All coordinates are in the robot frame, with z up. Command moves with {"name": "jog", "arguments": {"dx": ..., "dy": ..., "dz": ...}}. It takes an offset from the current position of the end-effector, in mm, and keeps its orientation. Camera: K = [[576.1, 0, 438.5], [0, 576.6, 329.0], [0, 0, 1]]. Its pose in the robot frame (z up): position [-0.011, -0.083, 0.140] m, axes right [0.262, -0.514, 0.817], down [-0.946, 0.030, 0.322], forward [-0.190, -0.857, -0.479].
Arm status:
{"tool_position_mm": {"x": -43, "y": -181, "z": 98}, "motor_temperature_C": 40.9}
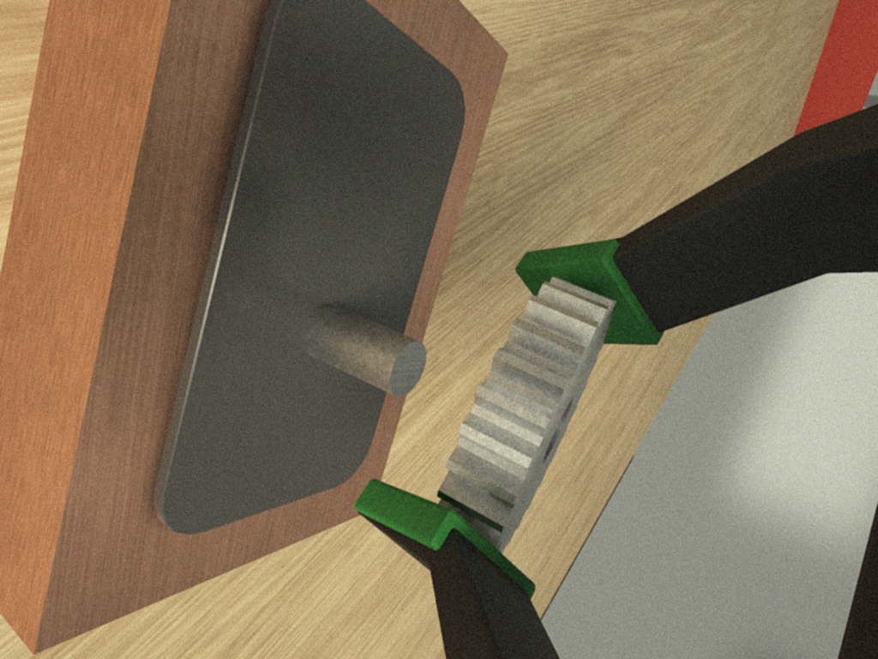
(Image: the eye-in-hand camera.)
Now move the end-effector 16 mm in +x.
{"name": "jog", "arguments": {"dx": 16, "dy": 0, "dz": 0}}
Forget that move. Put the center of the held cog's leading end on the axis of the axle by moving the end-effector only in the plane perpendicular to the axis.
{"name": "jog", "arguments": {"dx": -2, "dy": -2, "dz": 0}}
